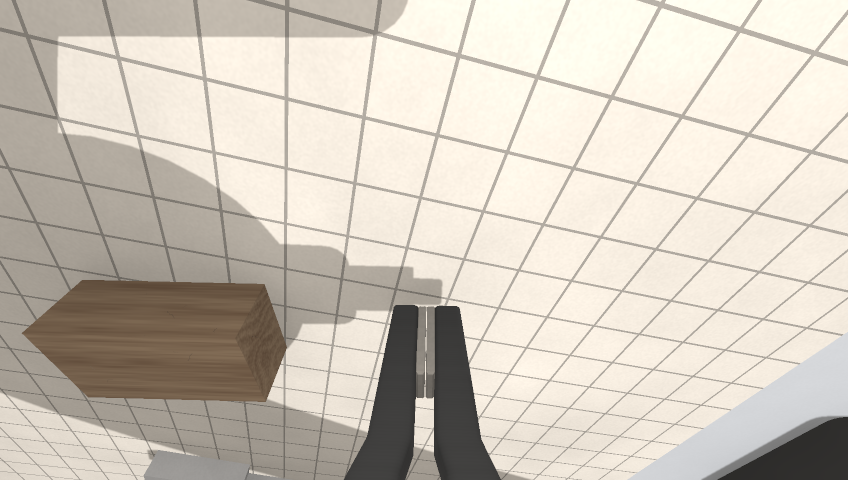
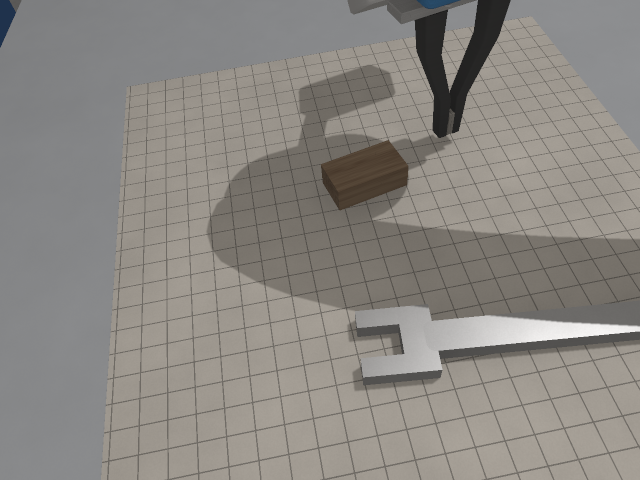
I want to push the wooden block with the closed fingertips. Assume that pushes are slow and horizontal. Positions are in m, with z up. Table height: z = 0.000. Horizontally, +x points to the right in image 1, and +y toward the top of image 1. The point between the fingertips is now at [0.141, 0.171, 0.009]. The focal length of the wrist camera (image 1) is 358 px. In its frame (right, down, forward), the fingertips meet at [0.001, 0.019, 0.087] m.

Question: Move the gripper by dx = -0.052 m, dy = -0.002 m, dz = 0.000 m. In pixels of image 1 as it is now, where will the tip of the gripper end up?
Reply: [215, 321]

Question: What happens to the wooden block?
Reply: It slides, and turns counterclockwise by about 10° (seen from above).

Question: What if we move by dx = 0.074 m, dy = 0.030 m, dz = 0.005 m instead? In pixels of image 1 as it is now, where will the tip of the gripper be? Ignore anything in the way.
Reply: [844, 234]

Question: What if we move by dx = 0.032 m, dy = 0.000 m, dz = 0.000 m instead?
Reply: [558, 321]
